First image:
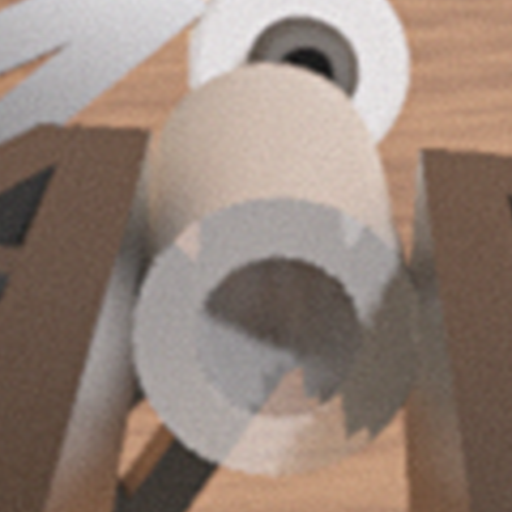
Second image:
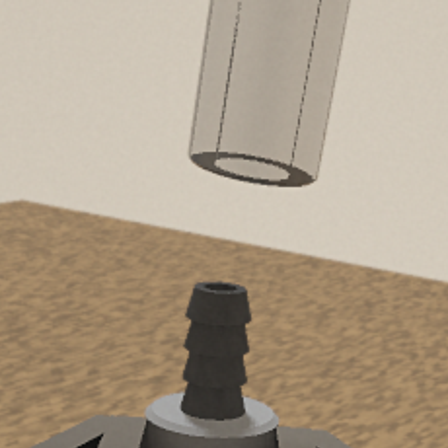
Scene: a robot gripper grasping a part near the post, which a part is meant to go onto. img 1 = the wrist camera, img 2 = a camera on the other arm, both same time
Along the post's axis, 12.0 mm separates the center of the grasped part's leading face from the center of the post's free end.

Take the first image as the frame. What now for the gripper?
Swing the part's tail end 7 degrees up in the image, pivoting on its leading end. Move the part 3 mm right and 5 mm up in the image. Then guide it straight on.
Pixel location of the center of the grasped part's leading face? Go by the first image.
(265, 173)
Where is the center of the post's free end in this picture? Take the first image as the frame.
(306, 73)
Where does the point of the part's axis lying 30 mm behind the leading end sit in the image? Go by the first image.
(276, 306)
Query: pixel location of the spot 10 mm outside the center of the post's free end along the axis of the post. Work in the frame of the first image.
(312, 80)
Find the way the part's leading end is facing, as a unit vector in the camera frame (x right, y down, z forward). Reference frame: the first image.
[-0.11, -0.21, 0.97]
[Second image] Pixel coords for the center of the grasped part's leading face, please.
(252, 168)
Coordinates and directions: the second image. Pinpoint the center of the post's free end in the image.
(220, 287)
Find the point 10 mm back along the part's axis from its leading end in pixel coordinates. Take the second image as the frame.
(271, 54)
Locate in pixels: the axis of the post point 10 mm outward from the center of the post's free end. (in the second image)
(227, 181)
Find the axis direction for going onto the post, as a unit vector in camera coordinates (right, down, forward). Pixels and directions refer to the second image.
[-0.09, 0.94, 0.34]
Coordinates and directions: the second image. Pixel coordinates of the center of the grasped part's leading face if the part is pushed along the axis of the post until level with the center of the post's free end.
(243, 301)
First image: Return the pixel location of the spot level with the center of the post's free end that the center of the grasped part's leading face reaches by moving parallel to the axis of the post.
(261, 159)
